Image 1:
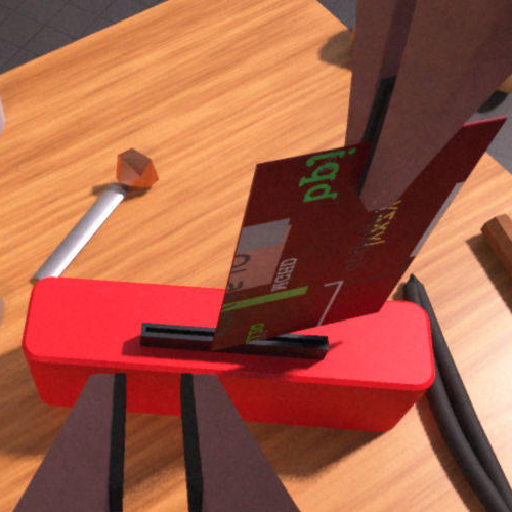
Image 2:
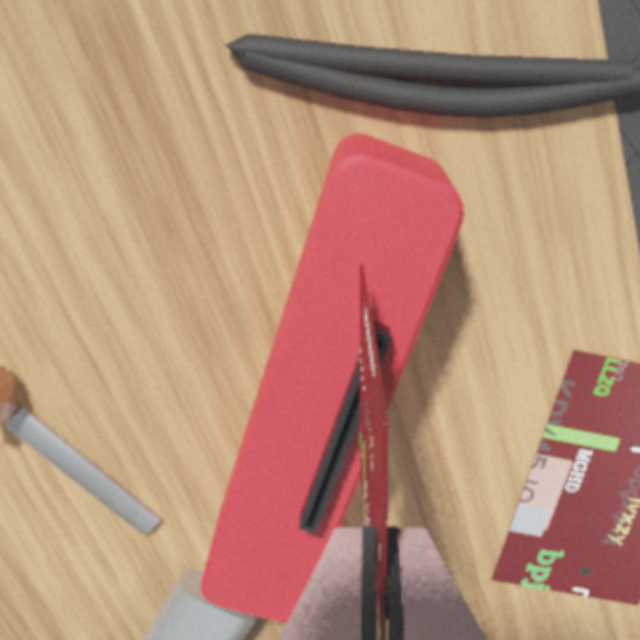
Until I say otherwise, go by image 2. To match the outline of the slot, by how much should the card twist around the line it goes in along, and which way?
Clockwise, 20°.

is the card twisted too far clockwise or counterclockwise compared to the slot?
counterclockwise

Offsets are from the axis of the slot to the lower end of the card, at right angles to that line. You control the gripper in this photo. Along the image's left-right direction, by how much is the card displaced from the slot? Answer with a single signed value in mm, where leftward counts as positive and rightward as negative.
-5 mm

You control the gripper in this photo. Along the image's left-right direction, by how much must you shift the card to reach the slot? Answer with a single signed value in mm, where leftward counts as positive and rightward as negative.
+5 mm

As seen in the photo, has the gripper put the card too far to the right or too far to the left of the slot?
It has put it too far to the right.

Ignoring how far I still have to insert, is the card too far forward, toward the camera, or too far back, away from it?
It's too far forward.

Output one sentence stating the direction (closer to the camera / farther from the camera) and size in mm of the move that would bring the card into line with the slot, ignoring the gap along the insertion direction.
Move it 18 mm farther from the camera.

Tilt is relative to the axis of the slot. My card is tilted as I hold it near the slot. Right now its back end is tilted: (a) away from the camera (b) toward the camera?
b

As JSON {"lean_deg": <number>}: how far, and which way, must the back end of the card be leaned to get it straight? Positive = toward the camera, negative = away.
{"lean_deg": -2}

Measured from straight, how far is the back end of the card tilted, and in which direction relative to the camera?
2°, toward the camera
